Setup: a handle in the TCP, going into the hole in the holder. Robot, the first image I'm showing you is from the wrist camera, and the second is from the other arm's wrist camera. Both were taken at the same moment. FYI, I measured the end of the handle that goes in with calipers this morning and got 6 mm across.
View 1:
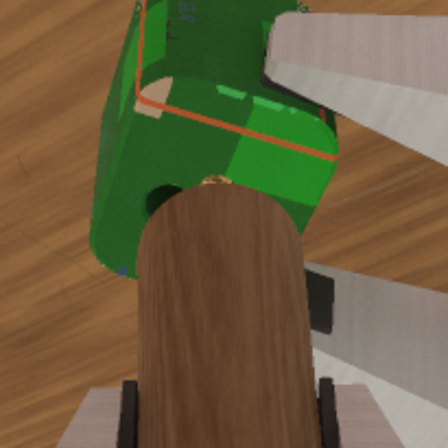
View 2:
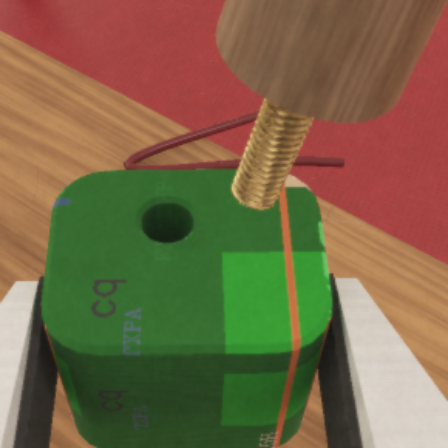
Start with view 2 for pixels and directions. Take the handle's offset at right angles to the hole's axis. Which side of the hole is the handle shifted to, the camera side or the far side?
The camera side, 3.2 mm.
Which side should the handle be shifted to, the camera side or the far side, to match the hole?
The far side, 3.2 mm.
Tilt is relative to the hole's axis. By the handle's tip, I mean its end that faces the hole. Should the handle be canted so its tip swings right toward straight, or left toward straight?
Right
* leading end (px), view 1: [216, 194]
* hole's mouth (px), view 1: [169, 207]
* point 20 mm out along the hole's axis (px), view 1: [165, 301]
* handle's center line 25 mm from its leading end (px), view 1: [221, 282]
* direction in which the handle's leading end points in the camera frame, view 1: [-0.03, -0.62, 0.79]
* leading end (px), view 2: [253, 193]
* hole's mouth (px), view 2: [167, 219]
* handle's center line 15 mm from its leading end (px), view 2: [294, 94]
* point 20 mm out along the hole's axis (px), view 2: [161, 102]
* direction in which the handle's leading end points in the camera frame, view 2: [-0.24, 0.57, 0.78]
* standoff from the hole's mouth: 8.8 mm
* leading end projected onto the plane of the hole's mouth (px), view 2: [249, 239]
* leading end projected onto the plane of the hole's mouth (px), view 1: [216, 155]
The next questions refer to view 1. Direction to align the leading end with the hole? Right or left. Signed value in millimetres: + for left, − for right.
+6.7
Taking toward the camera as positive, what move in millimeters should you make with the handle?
-9.4 mm
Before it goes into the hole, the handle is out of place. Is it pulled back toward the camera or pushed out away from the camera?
Pulled back
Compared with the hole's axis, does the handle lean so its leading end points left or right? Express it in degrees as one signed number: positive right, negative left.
-1
